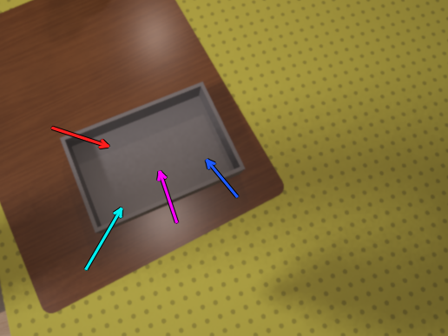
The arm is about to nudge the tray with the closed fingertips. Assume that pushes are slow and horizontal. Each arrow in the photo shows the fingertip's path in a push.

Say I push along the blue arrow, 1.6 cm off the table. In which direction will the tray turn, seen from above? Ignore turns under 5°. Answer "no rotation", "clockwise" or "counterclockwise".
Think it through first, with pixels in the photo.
The push goes from (236, 196) to (207, 160).
In the photo, it goes mostly up.
The center of mass is at (152, 157).
The push's line passes right of the center of mass.
Pushing up, right of the center of mass, turns it counterclockwise.
Answer: counterclockwise
